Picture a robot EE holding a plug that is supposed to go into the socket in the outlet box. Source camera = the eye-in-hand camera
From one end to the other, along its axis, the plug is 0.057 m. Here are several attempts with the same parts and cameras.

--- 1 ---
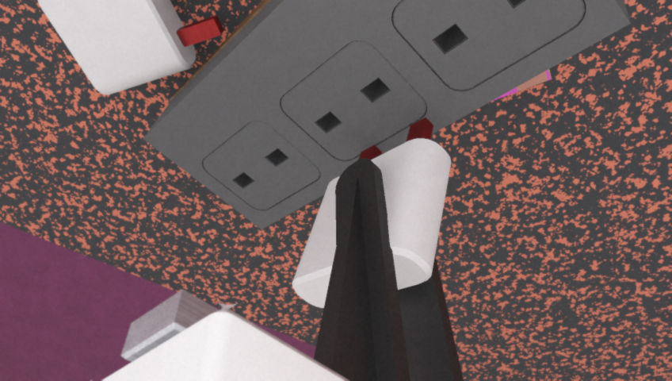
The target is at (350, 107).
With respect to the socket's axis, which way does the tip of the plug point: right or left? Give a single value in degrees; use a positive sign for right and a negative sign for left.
1

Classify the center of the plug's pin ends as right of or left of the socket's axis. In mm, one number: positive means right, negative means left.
17.1

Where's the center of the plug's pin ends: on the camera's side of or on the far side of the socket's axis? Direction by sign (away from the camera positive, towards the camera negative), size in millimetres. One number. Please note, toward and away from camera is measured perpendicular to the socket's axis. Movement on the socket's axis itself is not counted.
5.3
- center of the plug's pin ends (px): (396, 138)
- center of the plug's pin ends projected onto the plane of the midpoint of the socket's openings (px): (397, 134)

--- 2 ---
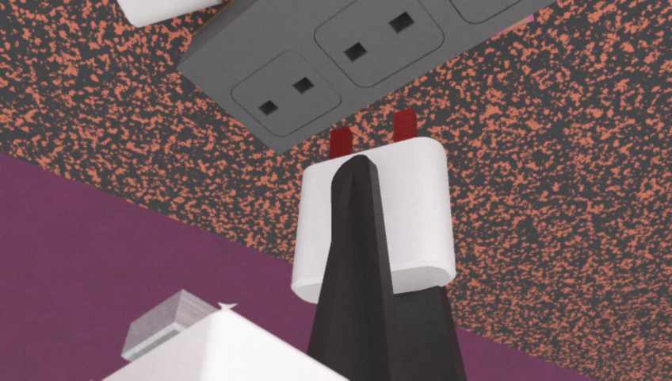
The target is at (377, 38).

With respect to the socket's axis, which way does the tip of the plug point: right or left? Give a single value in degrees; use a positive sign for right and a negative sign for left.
-6

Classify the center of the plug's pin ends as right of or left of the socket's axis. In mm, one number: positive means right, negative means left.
3.0
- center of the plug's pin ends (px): (372, 122)
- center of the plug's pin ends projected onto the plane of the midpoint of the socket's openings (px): (385, 38)

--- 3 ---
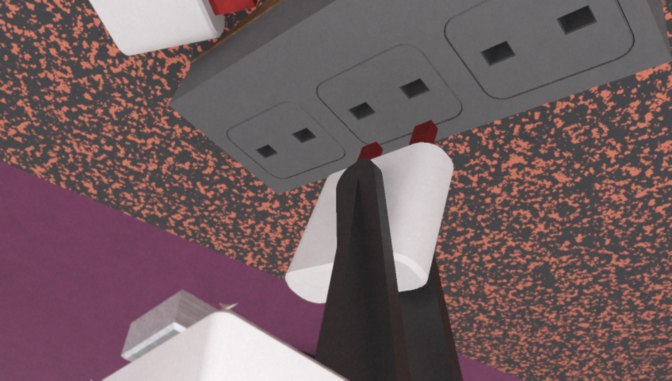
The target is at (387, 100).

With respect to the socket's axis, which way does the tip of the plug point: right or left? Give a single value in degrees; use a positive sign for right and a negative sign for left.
4

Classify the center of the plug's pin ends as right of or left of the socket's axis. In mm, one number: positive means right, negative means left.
6.7

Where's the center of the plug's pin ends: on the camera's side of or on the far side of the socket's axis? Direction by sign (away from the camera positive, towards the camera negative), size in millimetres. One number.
4.0
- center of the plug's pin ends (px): (398, 137)
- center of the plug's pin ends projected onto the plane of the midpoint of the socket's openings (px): (404, 113)

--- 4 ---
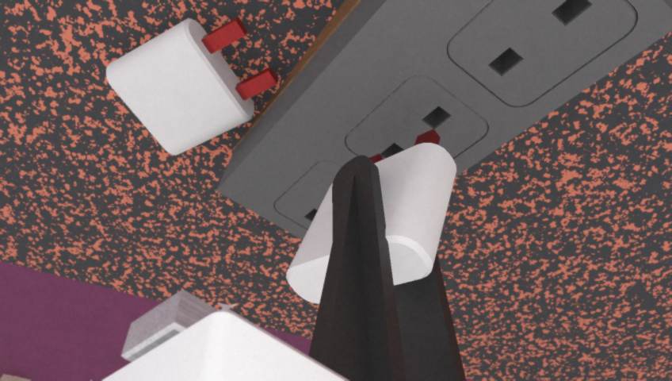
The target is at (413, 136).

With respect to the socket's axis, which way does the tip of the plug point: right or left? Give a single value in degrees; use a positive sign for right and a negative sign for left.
8

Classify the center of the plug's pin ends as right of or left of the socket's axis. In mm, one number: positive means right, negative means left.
-3.5

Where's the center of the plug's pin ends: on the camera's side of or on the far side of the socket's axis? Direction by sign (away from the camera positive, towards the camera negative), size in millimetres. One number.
0.3
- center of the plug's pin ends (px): (401, 148)
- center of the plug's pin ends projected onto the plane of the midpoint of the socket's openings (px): (403, 135)

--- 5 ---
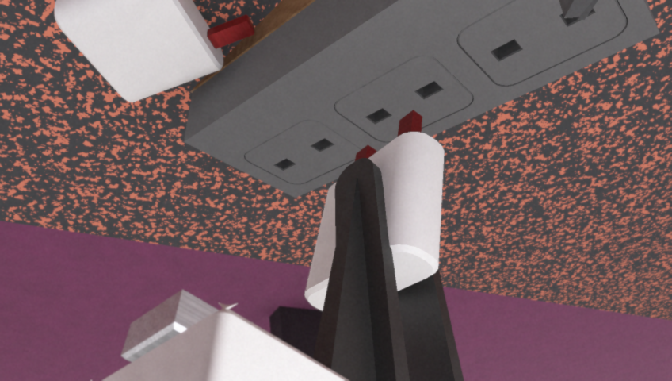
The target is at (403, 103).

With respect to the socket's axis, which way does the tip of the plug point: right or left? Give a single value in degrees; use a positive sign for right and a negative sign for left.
8

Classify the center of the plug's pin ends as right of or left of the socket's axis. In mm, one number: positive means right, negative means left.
-5.7

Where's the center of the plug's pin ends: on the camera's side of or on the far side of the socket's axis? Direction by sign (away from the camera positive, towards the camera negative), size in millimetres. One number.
-7.9
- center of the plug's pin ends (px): (387, 134)
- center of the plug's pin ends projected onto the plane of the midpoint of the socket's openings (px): (385, 90)

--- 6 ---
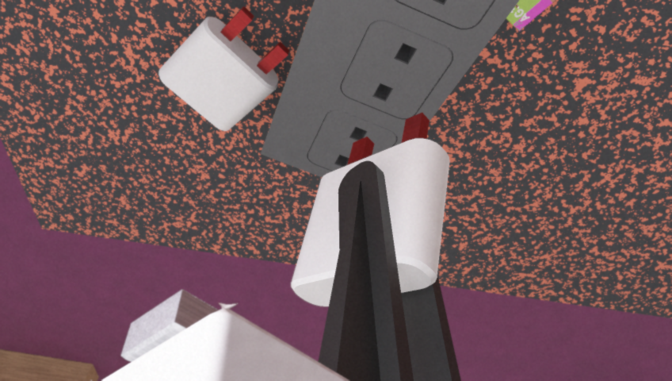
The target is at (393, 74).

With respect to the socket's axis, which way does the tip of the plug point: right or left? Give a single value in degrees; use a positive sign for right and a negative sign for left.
0

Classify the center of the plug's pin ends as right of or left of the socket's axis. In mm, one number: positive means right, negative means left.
2.9

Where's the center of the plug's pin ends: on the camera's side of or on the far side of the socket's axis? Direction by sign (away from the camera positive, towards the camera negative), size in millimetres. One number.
-13.0
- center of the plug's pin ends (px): (389, 130)
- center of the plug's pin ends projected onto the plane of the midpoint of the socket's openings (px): (406, 48)
